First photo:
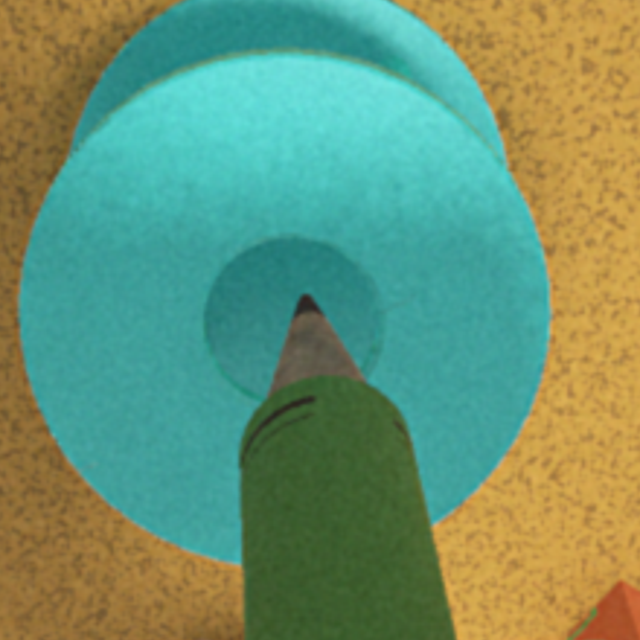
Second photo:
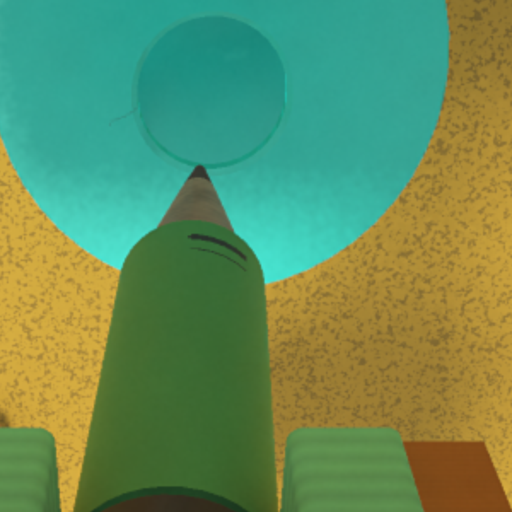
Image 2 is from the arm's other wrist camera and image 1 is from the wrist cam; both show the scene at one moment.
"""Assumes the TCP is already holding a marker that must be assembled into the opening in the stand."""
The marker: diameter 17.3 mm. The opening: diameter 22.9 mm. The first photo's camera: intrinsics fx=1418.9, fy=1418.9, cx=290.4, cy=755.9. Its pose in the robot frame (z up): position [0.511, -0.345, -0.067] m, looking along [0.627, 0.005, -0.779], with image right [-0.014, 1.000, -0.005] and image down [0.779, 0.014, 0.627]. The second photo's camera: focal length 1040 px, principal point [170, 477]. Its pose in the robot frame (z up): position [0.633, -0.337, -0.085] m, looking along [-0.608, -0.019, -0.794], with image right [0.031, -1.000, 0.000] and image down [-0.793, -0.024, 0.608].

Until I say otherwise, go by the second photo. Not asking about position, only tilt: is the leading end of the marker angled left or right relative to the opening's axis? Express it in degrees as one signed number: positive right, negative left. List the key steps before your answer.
Leading end at [199, 170]
50 mm back along its center line: [188, 332]
If it were straight, that would be at [209, 339]
The difference has a component of 20.3 px left
At about 9.08 px/mm, that's 20.3 / 9.08 = 2.2 mm
Its tail end leans asin(2.2 / 50) = 3° that way, so its leading end points right
So: +3
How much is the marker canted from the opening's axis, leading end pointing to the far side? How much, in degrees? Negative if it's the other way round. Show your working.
Leading end at [199, 170]
50 mm back along its center line: [188, 332]
If it were straight, that would be at [209, 339]
The difference has a component of 9.2 px to the near side
At about 7.95 px/mm, that's 9.2 / 7.95 = 1.2 mm
Its tail end leans asin(1.2 / 50) = 1° that way, so its leading end points to the far side
So: +1
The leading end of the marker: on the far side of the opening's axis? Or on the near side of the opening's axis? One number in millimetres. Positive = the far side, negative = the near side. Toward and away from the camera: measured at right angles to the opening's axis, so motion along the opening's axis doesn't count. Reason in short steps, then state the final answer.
The second photo: leading end at [199, 170], opening at [212, 97]
The first photo: leading end at [305, 300], opening at [291, 328]
Let g be the gap along the axis, d the offset away from the second photo's camera, and s the offset to the right in the second photo
s ≈ -2.7 mm
In the second photo it looks 9.9 mm out along the axis: 0.3 g + 0.95 d + 0.03 s = 9.9
In the first photo it looks -3.3 mm out along the axis: 0.38 g - 0.92 d + 0.12 s = -3.3
Solving: g = 10.0 mm, d = 7.4 mm
So: +7.4
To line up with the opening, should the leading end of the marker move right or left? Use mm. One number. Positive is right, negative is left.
+2.7
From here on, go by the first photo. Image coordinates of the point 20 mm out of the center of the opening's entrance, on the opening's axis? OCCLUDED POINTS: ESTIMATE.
[290, 394]
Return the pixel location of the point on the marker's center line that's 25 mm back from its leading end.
[317, 392]
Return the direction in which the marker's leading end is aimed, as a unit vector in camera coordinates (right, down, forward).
[-0.04, -0.64, 0.77]
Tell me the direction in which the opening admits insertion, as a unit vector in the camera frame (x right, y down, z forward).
[0.01, -0.63, 0.78]
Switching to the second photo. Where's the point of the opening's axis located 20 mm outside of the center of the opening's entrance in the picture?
[216, 144]
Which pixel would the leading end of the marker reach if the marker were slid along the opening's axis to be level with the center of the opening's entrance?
[198, 146]
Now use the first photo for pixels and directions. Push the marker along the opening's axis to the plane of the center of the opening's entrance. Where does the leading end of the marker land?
[305, 270]
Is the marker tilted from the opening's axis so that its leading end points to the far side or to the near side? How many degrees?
near side, 1°
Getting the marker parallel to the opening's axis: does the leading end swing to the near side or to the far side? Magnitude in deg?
far side, 1°
